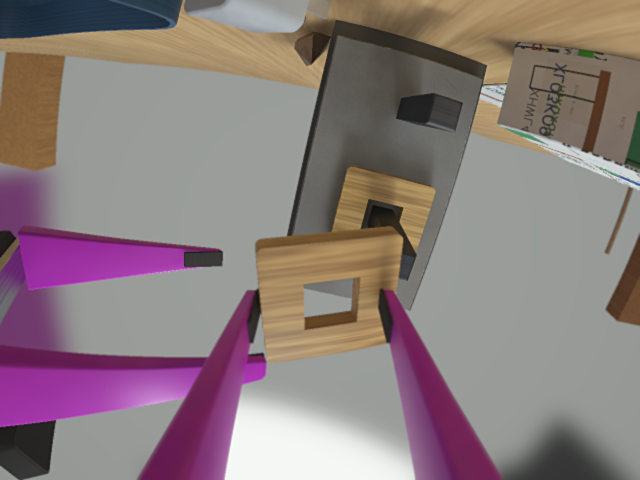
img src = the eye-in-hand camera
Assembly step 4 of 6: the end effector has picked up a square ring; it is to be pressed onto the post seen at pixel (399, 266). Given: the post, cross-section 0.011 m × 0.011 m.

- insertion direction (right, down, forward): [0.04, -0.35, 0.93]
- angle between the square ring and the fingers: 13.9°
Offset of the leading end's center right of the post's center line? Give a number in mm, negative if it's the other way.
-27
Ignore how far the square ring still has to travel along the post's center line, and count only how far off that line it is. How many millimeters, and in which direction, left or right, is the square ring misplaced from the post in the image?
27 mm, left
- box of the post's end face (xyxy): [383, 251, 414, 279]
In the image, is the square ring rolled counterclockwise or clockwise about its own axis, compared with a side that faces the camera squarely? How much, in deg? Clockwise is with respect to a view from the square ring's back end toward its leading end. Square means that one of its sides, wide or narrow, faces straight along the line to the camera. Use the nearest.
clockwise, 20.8°
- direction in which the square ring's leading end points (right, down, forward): [-0.23, -0.43, 0.87]
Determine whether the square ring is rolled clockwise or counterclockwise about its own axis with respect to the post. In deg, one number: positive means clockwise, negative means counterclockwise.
-12.9
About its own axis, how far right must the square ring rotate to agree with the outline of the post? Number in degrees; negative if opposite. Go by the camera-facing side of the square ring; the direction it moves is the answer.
12.9
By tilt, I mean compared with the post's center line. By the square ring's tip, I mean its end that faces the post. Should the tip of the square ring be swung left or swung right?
It should be swung right.
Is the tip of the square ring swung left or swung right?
It's swung left.
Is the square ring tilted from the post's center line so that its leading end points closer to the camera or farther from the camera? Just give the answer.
closer
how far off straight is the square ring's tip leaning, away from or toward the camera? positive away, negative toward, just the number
-8.3°
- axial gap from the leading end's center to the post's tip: 10 mm
